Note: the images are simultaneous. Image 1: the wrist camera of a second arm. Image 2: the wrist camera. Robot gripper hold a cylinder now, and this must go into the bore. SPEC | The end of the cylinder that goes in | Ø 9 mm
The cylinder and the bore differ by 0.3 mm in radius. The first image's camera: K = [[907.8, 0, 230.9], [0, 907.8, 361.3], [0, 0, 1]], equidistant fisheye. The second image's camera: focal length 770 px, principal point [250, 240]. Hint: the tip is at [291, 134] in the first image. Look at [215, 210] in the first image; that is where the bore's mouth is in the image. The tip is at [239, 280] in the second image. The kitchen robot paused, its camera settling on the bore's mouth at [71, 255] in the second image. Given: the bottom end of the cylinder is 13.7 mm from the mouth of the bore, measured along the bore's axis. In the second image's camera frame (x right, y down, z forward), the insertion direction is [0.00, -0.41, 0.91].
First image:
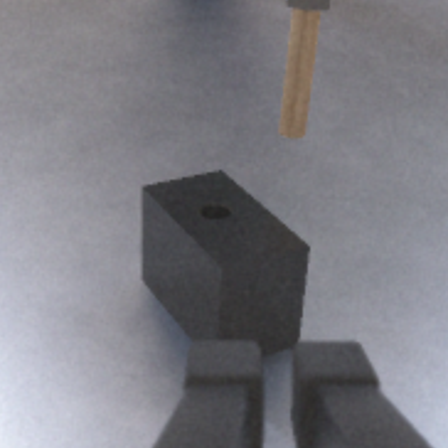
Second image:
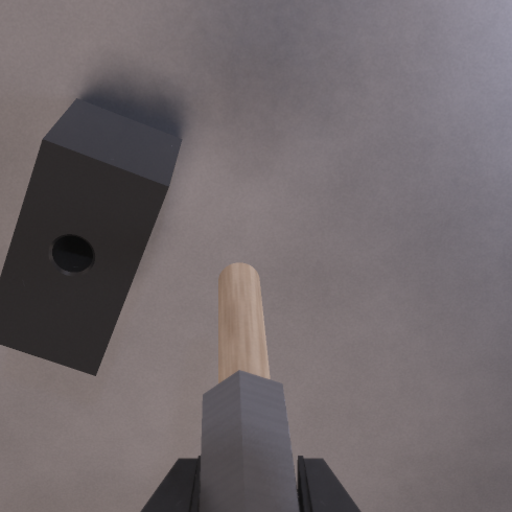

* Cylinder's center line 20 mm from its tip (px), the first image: [298, 77]
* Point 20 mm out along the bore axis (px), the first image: [218, 152]
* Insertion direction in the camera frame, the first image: [-0.05, 0.79, 0.62]
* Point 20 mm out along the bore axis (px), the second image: [51, 296]
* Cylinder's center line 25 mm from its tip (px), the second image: [242, 342]
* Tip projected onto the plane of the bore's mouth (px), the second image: [239, 253]
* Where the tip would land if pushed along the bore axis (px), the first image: [288, 170]
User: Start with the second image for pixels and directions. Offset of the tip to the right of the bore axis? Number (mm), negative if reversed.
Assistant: +37.6
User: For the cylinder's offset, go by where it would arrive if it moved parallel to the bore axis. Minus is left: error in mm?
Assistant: 37.6 mm
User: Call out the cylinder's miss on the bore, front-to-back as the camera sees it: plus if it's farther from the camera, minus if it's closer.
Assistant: -11.4 mm
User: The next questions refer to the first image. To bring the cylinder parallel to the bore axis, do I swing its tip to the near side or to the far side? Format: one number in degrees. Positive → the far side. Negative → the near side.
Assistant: +1
